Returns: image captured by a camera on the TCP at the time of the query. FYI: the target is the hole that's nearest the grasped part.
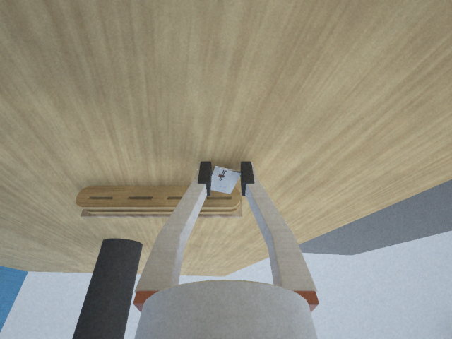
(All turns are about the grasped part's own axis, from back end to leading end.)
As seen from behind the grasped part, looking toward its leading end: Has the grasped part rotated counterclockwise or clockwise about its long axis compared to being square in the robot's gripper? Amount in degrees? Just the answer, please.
Clockwise, 2°
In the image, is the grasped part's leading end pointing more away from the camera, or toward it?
Away
